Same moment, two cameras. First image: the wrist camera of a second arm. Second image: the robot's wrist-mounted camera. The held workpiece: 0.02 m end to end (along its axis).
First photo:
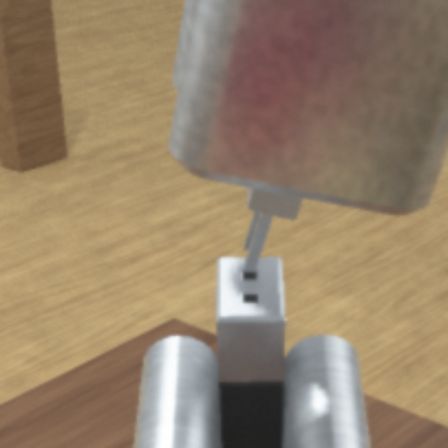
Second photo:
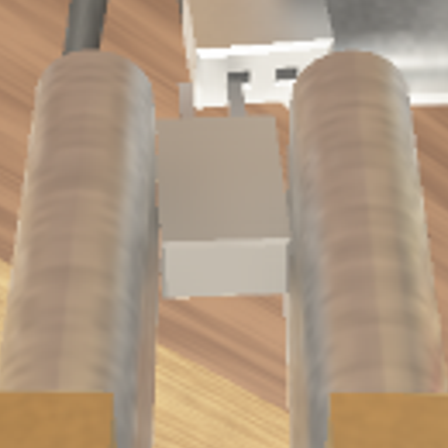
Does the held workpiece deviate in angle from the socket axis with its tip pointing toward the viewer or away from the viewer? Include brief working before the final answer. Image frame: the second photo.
If it were straight, the held workpiece would be seen about 50° from end-on
It's seen about 34° from end-on
Its back end leans 50 - 34 = 16° toward the viewer, so its tip points away from the viewer
Answer: Away
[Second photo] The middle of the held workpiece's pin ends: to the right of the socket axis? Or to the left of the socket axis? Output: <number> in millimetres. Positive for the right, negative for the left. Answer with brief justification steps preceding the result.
Tip at (210, 87), socket at (263, 78)
Gap along the axis ≈ 0.4 mm
Pushed straight in, it lands at (209, 82)
Its miss has a component of 54.2 px to the left
Scale that way ≈ 14.0 px/mm
Offset = 54.2 / 14.0 = 3.9 mm
Answer: -3.9
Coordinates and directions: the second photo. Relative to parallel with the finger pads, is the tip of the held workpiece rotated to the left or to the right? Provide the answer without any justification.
Left
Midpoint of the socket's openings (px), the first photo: (250, 285)
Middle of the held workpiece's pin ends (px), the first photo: (249, 257)
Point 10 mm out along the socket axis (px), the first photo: (249, 191)
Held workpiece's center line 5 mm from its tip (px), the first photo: (263, 211)
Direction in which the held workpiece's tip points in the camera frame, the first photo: [-0.27, 0.71, 0.64]
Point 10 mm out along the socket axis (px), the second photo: (284, 189)
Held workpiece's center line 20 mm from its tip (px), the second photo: (225, 267)
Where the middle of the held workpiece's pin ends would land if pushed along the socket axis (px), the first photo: (249, 261)
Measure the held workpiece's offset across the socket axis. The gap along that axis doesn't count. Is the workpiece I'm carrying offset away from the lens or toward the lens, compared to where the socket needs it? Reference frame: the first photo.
It's offset away from the lens.
